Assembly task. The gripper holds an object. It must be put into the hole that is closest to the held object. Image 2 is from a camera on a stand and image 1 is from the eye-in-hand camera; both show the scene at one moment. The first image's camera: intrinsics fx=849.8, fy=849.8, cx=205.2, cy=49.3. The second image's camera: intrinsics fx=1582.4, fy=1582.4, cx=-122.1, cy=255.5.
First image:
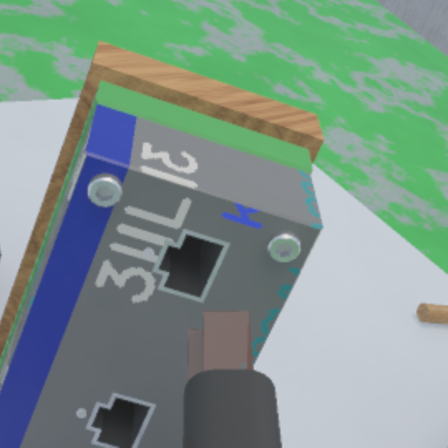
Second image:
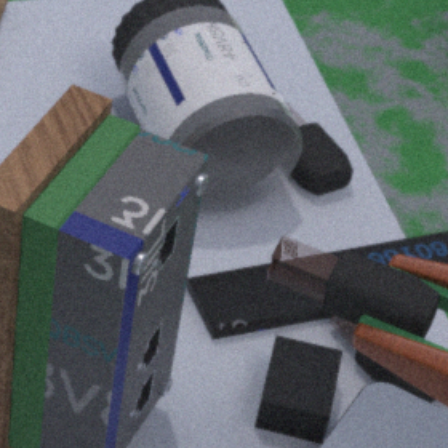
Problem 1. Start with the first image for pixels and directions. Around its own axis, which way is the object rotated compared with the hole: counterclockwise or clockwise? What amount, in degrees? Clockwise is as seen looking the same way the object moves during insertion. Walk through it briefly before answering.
Across its tip, its midline runs from (196, 341) to (255, 341)
Matched to the hole, that would run from (198, 333) to (253, 349)
So it's rolled about 20° counterclockwise
Answer: counterclockwise, 20°
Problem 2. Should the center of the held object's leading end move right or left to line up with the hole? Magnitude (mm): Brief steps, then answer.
Tip at (225, 341), hole at (193, 266)
Gap along the axis ≈ 27.0 mm
Pushed straight in, it lands at (221, 236)
Its miss has a component of 28.1 px right
Scale that way ≈ 5.56 px/mm
Offset = 28.1 / 5.56 = 5.1 mm
Answer: left, 5.1 mm
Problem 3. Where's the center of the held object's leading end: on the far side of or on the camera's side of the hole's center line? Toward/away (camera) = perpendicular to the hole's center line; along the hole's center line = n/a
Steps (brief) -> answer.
The first image: tip at (225, 341), hole at (193, 266)
The second image: tip at (276, 256), hole at (169, 242)
Let g be the gap along the axis, d the offset away from the first image's camera, and s the offset to the right in the first image
s ≈ 5.0 mm
In the first image it looks 10.9 mm out along the axis: 0.59 g + 0.81 d - 0.02 s = 10.9
In the second image it looks 25.2 mm out along the axis: 0.97 g + 0.23 d + 0.1 s = 25.2
Solving: g = 26.9 mm, d = -6.0 mm
Answer: camera's side
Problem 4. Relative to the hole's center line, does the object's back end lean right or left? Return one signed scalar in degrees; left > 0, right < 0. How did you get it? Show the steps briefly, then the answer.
Tip at (225, 341)
10 mm back along its center line: (227, 392)
If it were straight, that would be at (227, 392)
The difference has a component of 0.0 px right
At about 7.25 px/mm, that's 0.0 / 7.25 = 0.0 mm
Its back end leans asin(0.0 / 10) = 0° that way
Answer: 0
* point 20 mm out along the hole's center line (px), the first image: (192, 343)
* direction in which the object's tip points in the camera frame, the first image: [-0.01, -0.38, 0.93]
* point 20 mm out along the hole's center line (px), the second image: (241, 273)
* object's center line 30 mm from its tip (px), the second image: (393, 304)
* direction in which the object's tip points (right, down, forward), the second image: [-0.83, -0.38, 0.40]
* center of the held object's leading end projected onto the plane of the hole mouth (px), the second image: (176, 215)
